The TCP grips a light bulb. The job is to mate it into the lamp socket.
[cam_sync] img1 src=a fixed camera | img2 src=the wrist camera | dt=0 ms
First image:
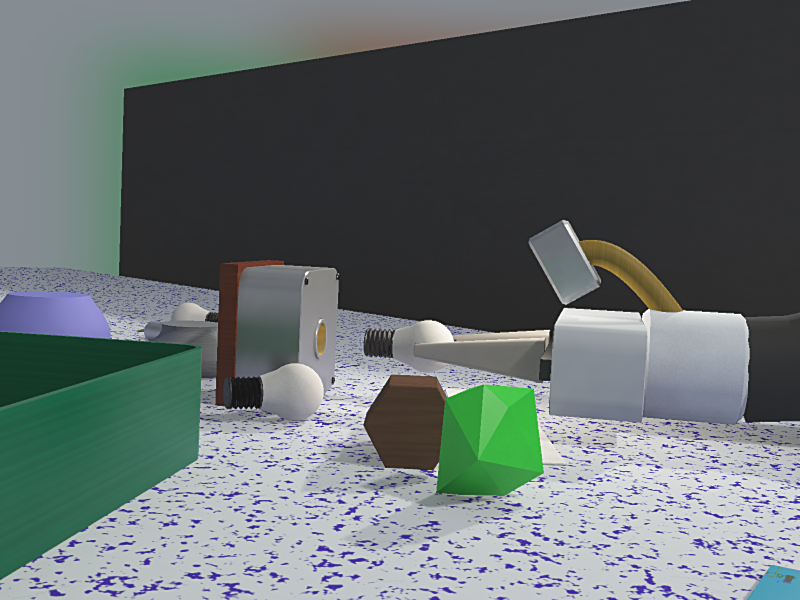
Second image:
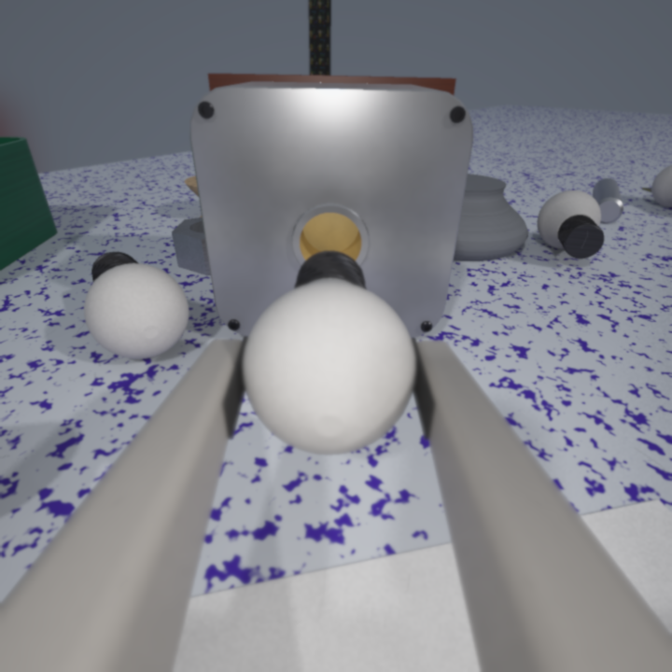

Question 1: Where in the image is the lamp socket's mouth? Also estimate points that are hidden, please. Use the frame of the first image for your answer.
(321, 339)
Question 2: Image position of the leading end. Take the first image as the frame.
(366, 342)
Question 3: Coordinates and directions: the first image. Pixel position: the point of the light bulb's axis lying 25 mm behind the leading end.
(409, 345)
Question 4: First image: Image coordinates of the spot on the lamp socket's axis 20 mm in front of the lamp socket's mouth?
(355, 341)
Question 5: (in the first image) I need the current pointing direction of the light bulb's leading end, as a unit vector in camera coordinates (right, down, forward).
[-0.98, -0.06, 0.19]
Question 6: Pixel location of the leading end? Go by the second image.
(330, 281)
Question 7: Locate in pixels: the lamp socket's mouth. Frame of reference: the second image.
(330, 243)
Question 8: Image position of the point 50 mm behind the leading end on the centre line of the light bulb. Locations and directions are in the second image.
(329, 423)
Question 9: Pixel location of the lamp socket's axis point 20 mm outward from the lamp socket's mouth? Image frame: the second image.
(330, 270)
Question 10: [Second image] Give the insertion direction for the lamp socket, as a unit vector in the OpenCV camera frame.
[-0.01, -0.53, 0.85]
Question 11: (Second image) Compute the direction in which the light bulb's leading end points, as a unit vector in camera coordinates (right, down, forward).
[-0.01, -0.53, 0.85]
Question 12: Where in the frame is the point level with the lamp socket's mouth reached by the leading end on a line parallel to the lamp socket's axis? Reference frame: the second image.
(330, 243)
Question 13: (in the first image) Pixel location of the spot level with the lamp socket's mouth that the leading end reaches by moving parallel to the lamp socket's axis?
(321, 338)
